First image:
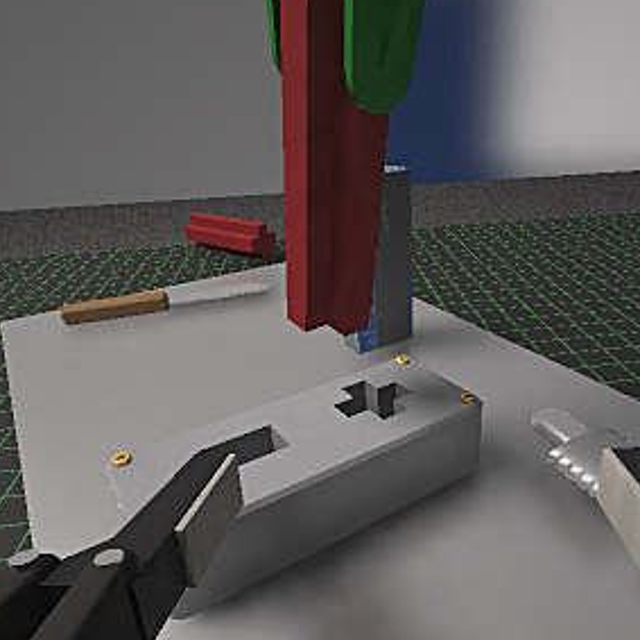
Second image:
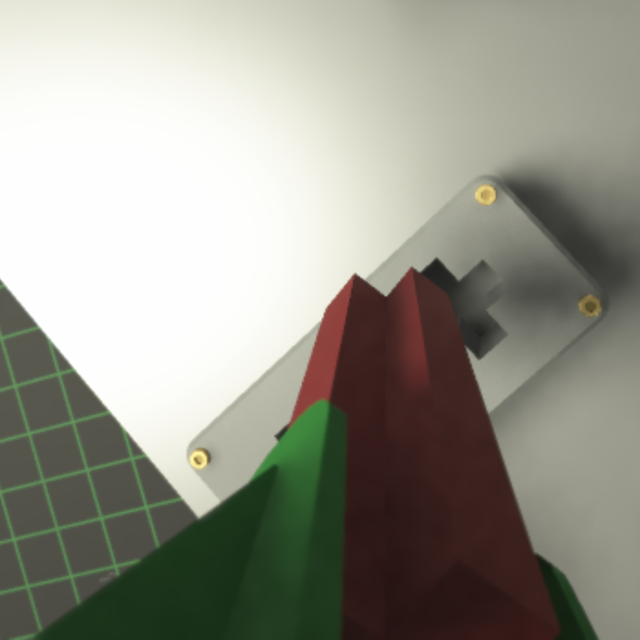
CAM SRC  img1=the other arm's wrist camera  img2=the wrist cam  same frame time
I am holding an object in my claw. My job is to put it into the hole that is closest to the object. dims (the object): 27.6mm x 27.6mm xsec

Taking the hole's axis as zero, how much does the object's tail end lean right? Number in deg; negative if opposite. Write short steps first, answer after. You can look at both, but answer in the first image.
Tip at (330, 313)
50 mm back along its center line: (336, 152)
If it were straight, that would be at (313, 146)
The difference has a component of 22.9 px right
At about 3.58 px/mm, that's 22.9 / 3.58 = 6.4 mm
Its tail end leans asin(6.4 / 50) = 7° that way, so its tip points left
Final answer: 7
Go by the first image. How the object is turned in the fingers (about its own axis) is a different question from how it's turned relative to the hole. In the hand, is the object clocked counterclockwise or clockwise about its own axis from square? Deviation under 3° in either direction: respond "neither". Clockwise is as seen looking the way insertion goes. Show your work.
Across its tip, its midline runs from (296, 325) to (361, 302)
Square in the fingers, that would run from (296, 325) to (361, 302)
So it's rolled about 0°
Final answer: neither
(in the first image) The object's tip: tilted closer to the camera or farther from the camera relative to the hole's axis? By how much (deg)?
Farther, 9°
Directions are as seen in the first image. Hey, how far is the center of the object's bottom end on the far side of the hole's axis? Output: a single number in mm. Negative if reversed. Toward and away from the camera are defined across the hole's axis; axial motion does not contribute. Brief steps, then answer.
Tip at (330, 313), hole at (373, 398)
Gap along the axis ≈ 31.7 mm
Pushed straight in, it lands at (338, 395)
Its miss has a component of 6.2 px farther from the camera
Scale that way ≈ 1.37 px/mm
Offset = 6.2 / 1.37 = 4.5 mm
Final answer: 4.5
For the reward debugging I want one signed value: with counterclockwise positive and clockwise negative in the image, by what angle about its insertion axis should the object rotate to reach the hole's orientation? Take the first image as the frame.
-8°
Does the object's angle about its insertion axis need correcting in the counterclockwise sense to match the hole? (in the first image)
No.
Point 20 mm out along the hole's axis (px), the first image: (370, 348)
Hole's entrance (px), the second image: (457, 308)
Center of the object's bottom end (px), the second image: (390, 328)
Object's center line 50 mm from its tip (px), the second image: (391, 454)
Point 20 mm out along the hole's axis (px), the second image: (453, 325)
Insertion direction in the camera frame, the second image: [0.12, -0.04, 0.99]
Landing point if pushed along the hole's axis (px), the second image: (408, 301)
